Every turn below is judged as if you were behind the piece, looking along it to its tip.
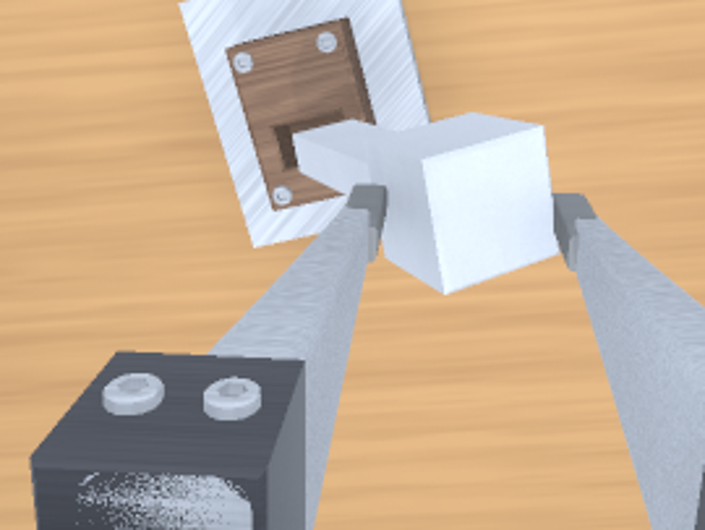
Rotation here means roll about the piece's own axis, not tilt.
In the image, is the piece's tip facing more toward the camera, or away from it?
away

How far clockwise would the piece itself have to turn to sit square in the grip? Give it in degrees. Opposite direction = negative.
13

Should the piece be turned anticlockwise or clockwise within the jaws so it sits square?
clockwise
